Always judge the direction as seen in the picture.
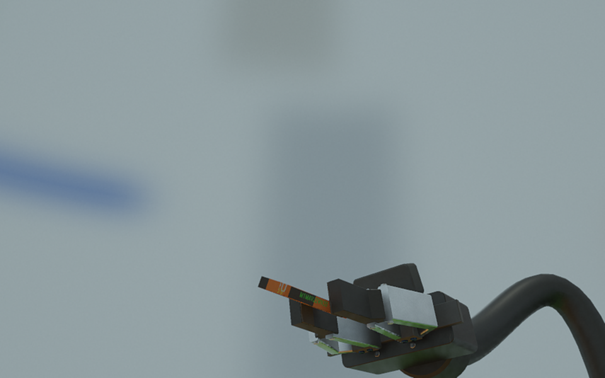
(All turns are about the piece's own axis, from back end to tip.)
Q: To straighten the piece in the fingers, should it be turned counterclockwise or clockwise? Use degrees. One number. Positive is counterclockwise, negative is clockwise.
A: 30.1

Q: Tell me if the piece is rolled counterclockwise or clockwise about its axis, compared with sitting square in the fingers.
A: Clockwise
